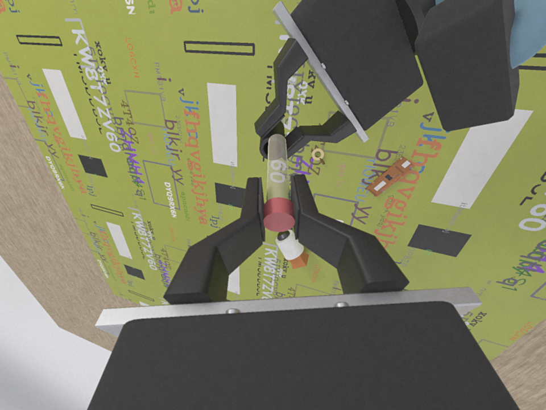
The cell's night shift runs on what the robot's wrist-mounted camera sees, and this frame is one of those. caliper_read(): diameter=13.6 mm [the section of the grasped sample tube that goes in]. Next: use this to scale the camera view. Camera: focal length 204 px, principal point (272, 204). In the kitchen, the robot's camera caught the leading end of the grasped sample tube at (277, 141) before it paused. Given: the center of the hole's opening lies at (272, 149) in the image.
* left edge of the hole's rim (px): (263, 149)
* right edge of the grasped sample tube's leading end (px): (285, 141)
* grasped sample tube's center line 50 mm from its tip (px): (278, 184)
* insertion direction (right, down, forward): [0.00, -0.74, 0.68]
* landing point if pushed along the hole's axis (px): (277, 134)
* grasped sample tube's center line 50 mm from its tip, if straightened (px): (278, 184)
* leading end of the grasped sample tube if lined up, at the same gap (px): (272, 157)
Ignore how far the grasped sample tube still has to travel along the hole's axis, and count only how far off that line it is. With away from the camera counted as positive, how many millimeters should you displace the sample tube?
14.4 mm
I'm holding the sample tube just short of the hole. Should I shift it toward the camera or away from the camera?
I should shift it away from the camera.
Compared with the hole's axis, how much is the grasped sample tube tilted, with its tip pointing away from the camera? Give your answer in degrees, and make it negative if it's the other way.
0.0
